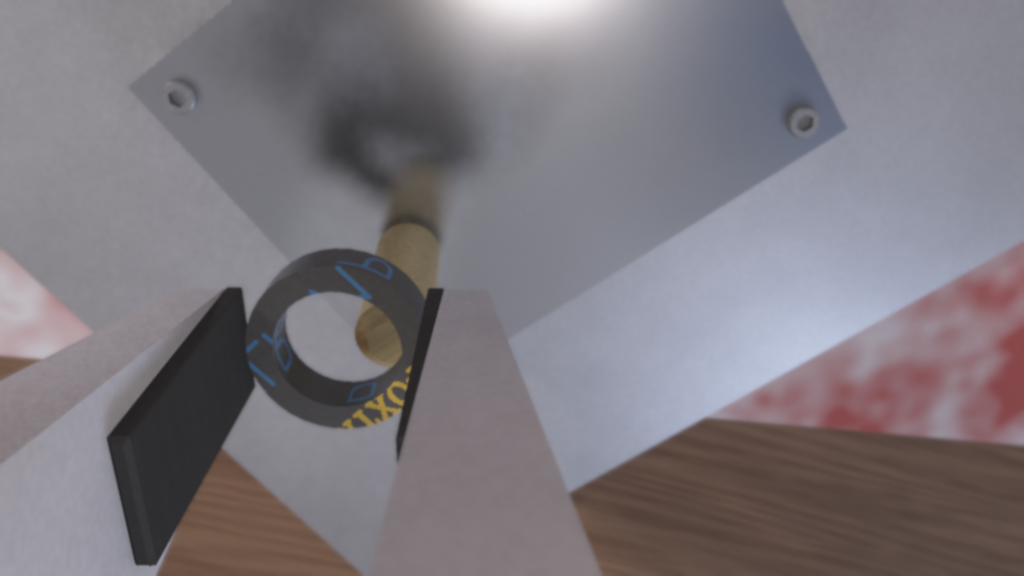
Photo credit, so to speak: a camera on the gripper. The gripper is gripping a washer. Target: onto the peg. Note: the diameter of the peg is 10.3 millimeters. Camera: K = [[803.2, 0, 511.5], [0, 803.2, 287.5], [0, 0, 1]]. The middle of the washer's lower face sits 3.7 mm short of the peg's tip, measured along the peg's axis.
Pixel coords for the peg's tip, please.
(391, 343)
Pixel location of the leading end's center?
(347, 328)
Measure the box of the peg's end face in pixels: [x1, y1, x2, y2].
[367, 322, 415, 363]
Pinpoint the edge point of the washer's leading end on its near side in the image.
(364, 250)
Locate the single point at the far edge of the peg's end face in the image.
(386, 362)
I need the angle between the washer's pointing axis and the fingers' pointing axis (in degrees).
1
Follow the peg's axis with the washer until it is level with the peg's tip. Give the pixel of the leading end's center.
(351, 313)
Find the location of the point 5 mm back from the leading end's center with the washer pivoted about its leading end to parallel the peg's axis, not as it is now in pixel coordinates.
(341, 348)
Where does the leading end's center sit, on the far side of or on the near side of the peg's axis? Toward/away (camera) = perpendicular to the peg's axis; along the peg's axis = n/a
near side
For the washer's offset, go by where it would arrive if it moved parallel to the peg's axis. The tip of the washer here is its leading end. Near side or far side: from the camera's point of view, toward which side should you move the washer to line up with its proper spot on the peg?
Far side
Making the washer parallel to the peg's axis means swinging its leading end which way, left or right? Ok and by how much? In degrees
3° left
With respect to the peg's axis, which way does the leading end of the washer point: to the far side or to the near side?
far side
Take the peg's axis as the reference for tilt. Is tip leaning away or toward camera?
away
